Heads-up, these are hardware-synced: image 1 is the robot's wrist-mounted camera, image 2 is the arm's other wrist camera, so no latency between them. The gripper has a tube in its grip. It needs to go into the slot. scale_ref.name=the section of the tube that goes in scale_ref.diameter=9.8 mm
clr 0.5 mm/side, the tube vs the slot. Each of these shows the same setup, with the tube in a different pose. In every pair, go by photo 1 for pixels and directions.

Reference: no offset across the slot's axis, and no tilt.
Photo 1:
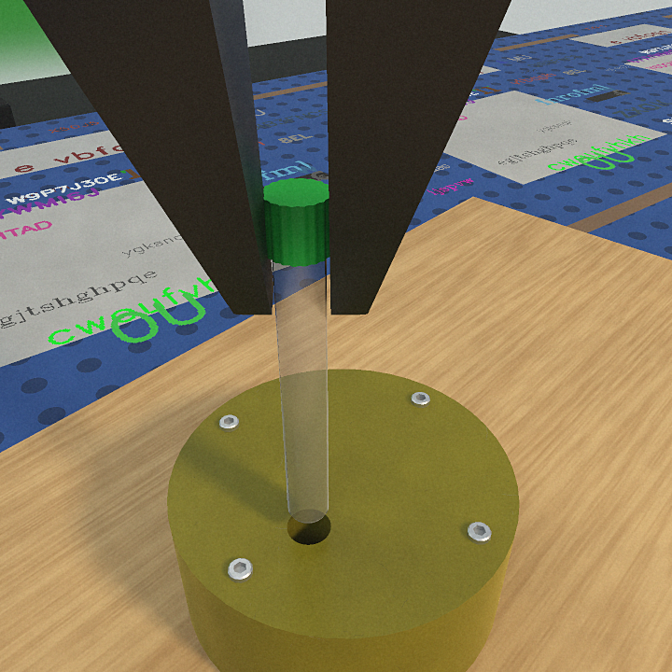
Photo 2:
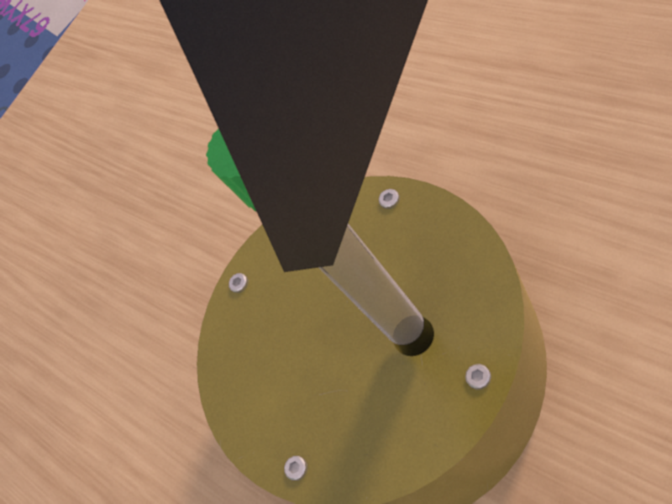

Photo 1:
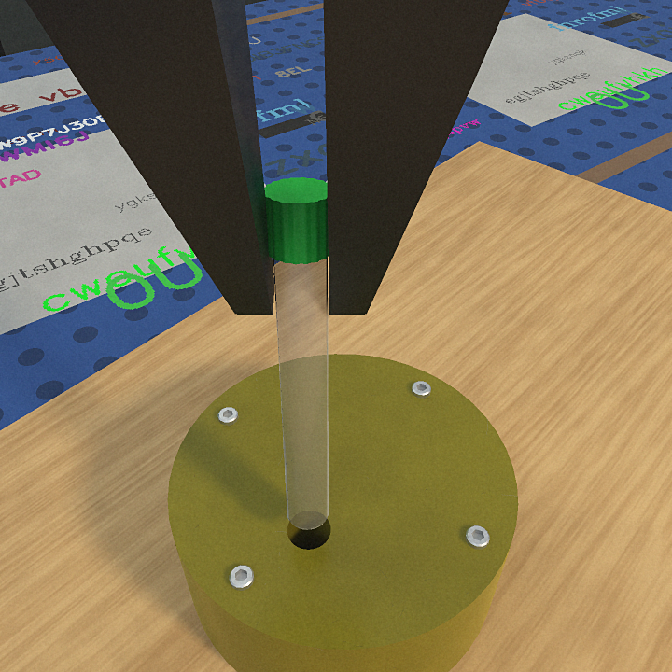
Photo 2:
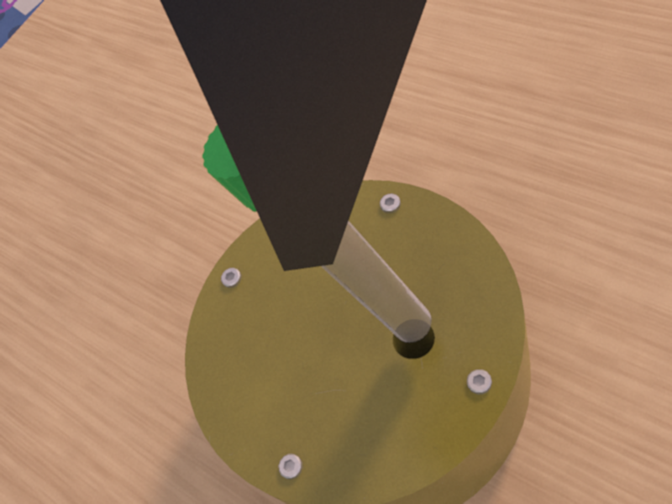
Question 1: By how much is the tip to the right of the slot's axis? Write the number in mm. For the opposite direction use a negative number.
0
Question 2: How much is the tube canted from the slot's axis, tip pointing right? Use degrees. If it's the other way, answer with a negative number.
-1
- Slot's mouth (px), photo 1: (309, 529)
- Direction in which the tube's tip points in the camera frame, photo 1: [0.00, 0.84, 0.55]

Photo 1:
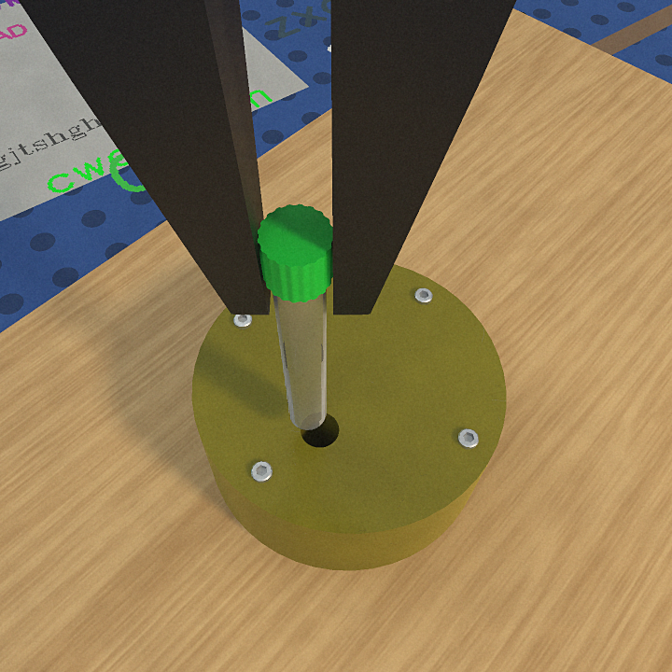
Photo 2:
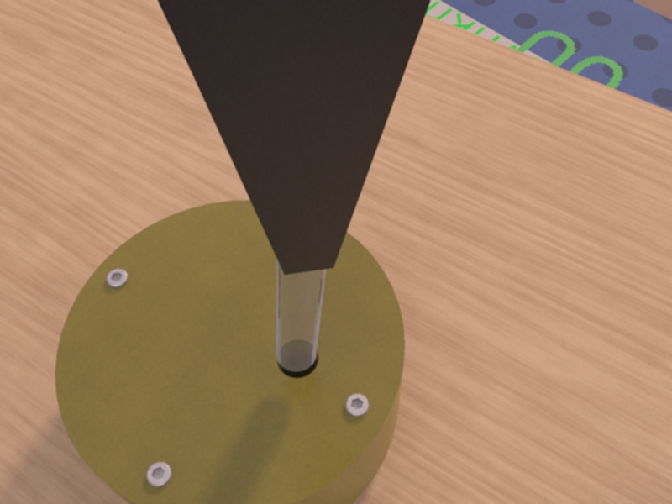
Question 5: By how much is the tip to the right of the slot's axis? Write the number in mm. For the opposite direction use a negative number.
-3
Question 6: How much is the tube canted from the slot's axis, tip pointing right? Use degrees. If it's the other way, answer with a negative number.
1
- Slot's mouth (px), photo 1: (319, 429)
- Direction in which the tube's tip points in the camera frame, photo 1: [-0.01, 0.46, 0.89]

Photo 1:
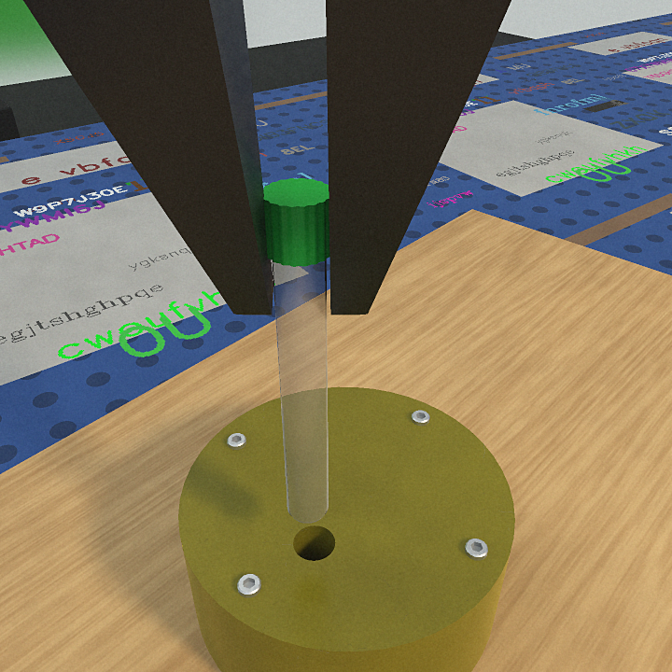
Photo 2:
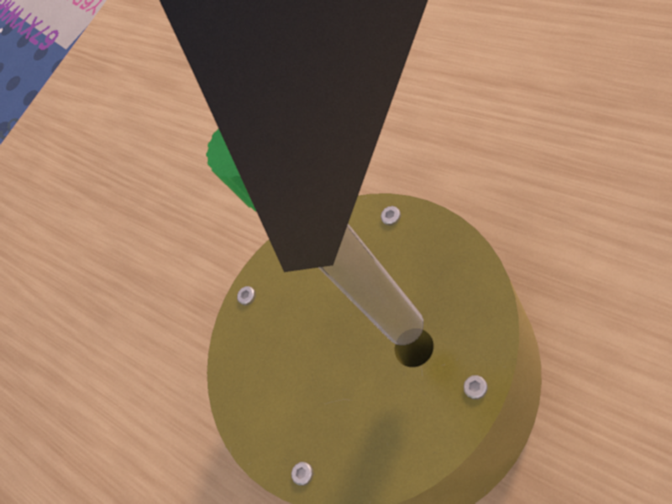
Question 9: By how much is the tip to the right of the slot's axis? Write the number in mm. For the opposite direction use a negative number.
-1
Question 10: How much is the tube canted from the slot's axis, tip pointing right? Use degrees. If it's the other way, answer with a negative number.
0
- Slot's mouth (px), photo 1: (314, 542)
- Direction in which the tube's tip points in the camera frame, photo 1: [0.00, 0.82, 0.58]

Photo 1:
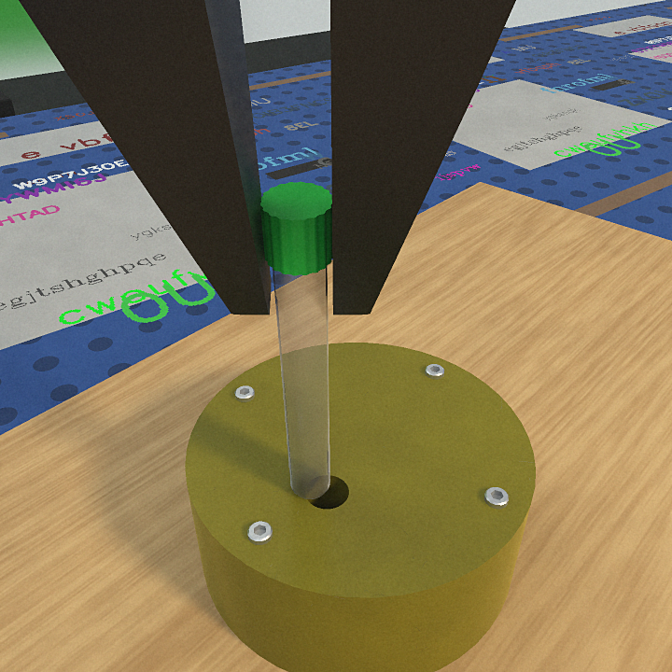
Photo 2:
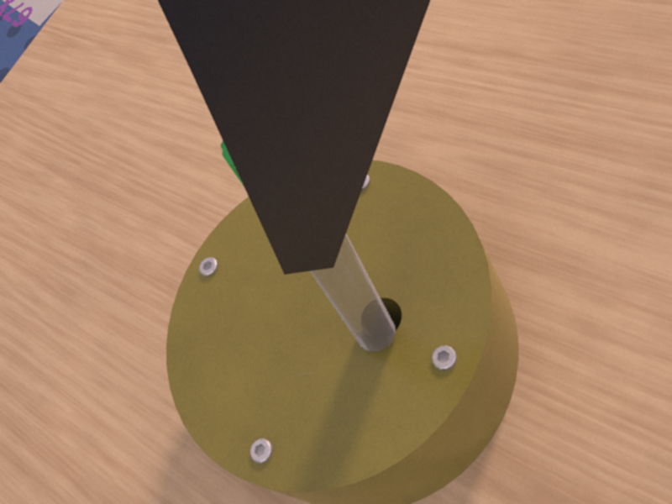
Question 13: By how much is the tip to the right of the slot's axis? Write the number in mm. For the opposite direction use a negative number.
-4
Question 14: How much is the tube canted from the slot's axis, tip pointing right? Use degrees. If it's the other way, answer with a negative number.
0
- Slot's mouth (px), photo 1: (327, 491)
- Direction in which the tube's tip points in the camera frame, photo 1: [0.00, 0.74, 0.68]

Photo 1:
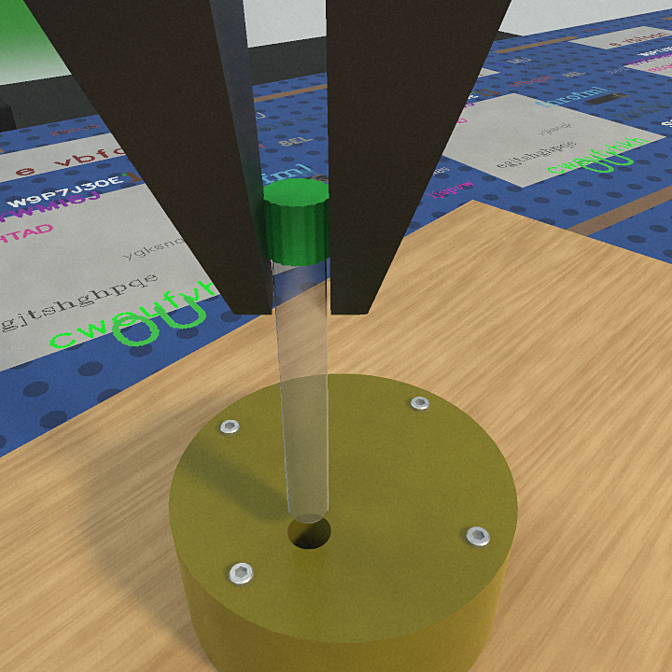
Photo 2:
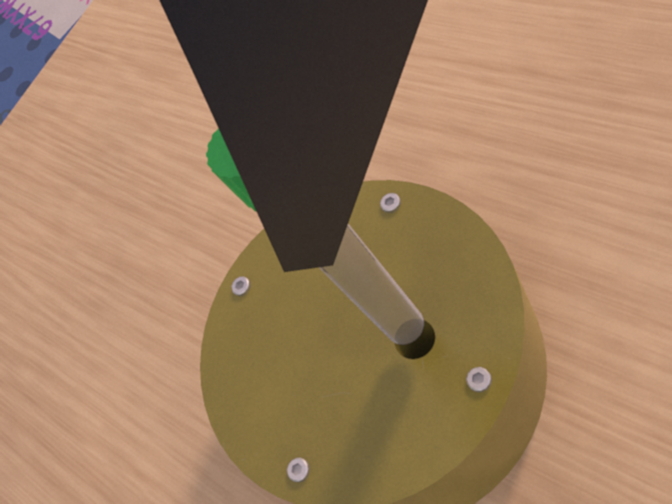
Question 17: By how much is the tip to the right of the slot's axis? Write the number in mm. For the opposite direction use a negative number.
0
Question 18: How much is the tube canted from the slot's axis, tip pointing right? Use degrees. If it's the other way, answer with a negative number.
0
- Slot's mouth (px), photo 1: (309, 531)
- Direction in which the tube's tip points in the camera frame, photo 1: [0.00, 0.82, 0.58]
